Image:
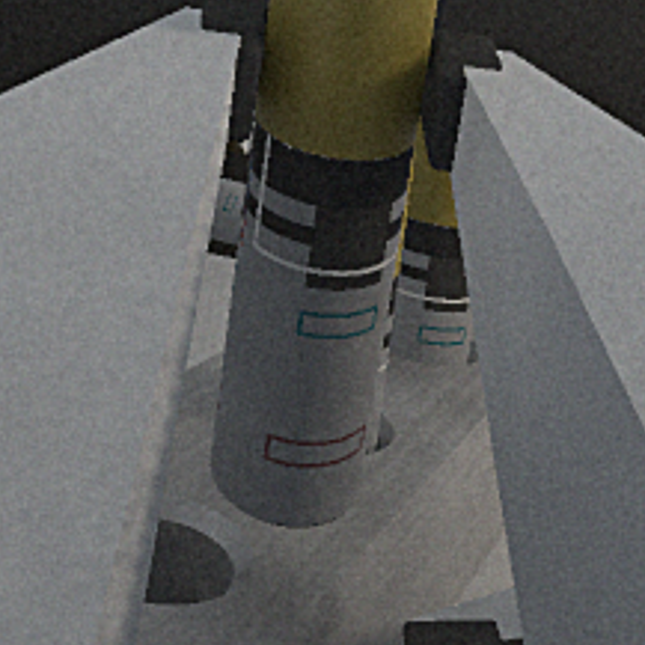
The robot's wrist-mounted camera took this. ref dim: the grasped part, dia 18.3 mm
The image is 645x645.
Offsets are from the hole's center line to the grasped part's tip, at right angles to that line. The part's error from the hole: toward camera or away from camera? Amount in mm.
Away from camera, 3.7 mm.
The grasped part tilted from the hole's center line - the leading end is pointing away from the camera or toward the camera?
Away
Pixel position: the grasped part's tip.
[284, 471]
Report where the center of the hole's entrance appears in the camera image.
[156, 544]
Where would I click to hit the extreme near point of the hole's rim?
[145, 591]
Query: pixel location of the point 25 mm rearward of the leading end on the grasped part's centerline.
[312, 283]
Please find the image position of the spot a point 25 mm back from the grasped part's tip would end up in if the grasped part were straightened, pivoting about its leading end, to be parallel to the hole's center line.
[313, 261]
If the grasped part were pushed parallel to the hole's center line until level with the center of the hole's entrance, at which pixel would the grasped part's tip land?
[274, 547]
